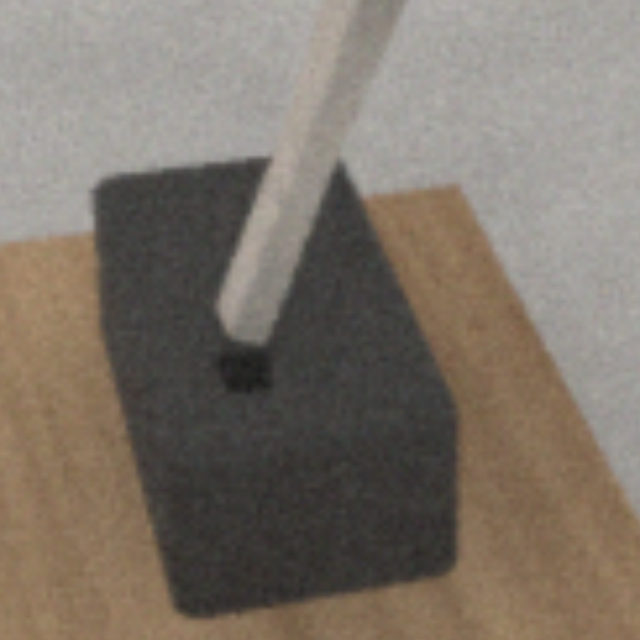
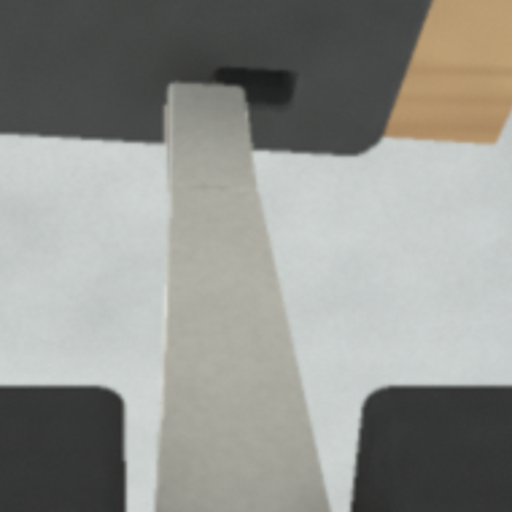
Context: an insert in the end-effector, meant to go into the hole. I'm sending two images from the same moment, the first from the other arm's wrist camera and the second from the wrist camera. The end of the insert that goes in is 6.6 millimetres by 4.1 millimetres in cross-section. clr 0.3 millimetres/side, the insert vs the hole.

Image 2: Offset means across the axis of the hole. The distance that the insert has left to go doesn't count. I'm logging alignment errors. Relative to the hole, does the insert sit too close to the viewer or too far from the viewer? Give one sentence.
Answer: It sits too close to the viewer.

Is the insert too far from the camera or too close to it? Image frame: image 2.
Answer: Too close to the camera, by 1.1 mm.

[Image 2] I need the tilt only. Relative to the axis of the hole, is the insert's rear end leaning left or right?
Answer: Right

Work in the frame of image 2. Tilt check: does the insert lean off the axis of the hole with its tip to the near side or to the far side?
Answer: Far side

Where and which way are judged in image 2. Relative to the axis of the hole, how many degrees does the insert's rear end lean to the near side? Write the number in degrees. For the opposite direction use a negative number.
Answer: 20.6

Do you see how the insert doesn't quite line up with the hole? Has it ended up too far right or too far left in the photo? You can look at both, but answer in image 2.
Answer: It's ended up too far left.

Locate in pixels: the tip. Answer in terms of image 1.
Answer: (241, 324)

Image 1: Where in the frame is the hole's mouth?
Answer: (246, 369)

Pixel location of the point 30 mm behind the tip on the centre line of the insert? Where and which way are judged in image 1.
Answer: (341, 58)

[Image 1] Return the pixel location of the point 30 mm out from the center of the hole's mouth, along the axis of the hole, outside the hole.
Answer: (236, 99)

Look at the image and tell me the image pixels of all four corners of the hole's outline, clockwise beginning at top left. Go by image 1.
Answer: (215, 353), (263, 346), (278, 386), (229, 393)

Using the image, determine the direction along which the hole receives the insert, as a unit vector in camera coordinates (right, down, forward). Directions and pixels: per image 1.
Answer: [-0.04, 0.90, 0.44]

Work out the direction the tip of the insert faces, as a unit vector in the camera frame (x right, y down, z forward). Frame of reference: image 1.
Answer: [-0.36, 0.88, 0.29]

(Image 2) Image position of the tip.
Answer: (204, 104)

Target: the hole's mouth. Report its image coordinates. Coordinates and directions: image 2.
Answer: (254, 89)

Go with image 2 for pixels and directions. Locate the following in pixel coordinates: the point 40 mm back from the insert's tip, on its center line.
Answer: (230, 426)

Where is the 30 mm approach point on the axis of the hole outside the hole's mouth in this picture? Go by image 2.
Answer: (268, 398)

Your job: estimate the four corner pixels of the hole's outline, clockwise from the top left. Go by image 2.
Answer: (216, 68), (300, 74), (290, 109), (209, 104)

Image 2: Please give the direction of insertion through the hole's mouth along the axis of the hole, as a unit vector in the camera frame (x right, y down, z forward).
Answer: [0.02, -0.80, 0.60]

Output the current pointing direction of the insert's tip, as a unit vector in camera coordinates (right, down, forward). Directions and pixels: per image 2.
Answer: [0.00, -0.53, 0.84]

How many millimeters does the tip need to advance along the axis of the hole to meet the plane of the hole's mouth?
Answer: 2.4 mm

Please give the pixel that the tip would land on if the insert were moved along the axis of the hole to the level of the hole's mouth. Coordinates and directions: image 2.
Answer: (204, 83)

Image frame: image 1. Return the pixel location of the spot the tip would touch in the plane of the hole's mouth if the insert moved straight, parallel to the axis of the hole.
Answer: (242, 344)
